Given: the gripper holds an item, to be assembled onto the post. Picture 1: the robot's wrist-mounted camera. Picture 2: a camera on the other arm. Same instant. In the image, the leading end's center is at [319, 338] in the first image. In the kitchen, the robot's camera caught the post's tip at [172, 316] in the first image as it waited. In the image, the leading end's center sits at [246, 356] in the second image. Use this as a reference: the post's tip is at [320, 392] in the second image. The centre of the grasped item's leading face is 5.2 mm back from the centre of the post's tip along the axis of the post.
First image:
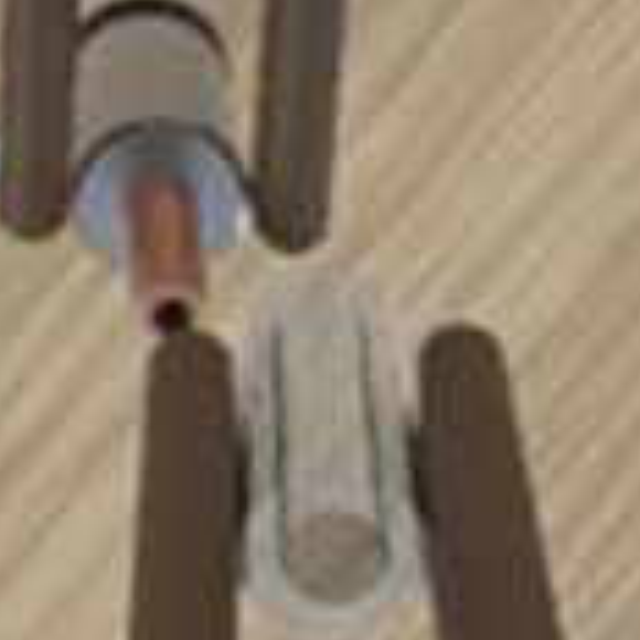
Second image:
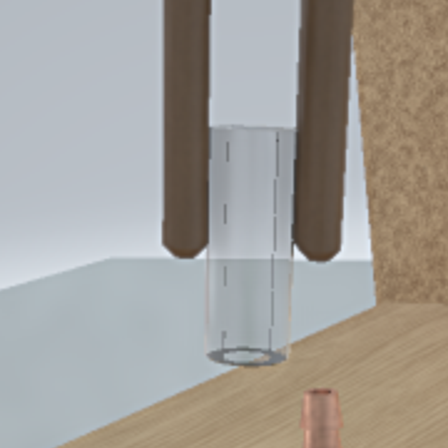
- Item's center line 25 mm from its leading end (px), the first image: [332, 531]
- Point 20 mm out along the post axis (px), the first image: [187, 461]
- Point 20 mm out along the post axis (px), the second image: [317, 235]
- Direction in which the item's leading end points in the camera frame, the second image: [-0.04, 0.94, 0.33]
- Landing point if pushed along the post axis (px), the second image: [248, 396]
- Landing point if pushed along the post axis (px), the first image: [312, 304]
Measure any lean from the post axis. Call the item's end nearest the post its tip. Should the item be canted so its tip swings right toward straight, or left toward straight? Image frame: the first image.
Left
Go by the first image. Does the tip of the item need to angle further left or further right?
Further left
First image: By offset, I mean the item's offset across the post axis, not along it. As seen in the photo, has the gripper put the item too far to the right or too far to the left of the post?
It has put it too far to the right.
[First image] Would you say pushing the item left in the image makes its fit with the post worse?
No
